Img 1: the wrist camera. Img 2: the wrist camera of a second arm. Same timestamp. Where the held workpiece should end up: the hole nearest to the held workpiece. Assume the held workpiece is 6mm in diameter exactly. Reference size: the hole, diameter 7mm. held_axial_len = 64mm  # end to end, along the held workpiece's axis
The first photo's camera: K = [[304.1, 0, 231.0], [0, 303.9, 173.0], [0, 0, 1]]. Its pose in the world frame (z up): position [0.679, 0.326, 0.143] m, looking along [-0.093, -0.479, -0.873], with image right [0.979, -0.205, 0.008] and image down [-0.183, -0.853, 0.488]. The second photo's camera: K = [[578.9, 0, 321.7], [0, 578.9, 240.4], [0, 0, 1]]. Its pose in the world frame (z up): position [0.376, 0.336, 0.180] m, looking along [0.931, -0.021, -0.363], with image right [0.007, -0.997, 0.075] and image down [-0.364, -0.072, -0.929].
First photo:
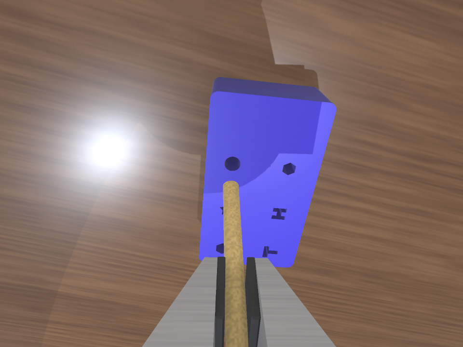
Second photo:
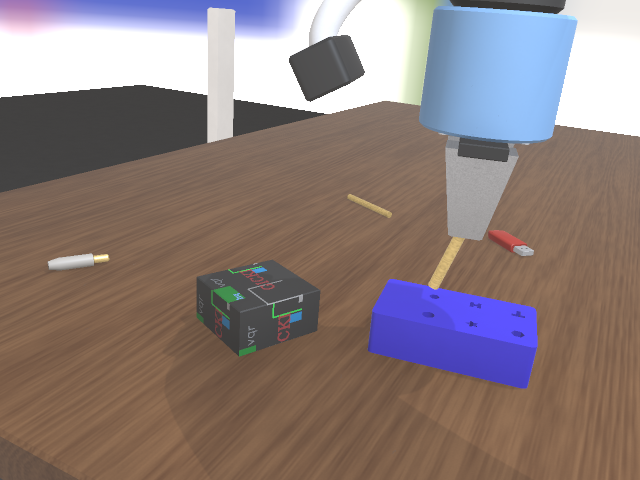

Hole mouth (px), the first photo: [232, 163]
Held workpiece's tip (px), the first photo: [230, 185]
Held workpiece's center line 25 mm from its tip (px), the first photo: [233, 243]
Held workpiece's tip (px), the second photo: [432, 286]
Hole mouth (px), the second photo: [428, 314]
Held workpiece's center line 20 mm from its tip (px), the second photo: [449, 256]
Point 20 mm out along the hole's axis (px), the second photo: [433, 283]
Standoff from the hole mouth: 18.2 mm
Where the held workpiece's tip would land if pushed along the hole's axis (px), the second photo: [428, 315]
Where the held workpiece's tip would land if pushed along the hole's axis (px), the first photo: [230, 164]
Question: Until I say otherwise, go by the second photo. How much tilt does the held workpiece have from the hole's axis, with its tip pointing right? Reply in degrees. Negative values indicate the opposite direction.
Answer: -17
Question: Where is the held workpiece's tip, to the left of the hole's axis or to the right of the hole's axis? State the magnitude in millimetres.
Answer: Right, 0.1 mm
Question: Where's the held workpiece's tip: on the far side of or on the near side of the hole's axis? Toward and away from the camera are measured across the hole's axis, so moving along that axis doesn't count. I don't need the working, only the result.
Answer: Near side
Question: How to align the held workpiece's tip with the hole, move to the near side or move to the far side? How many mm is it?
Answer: Far side, 0.9 mm
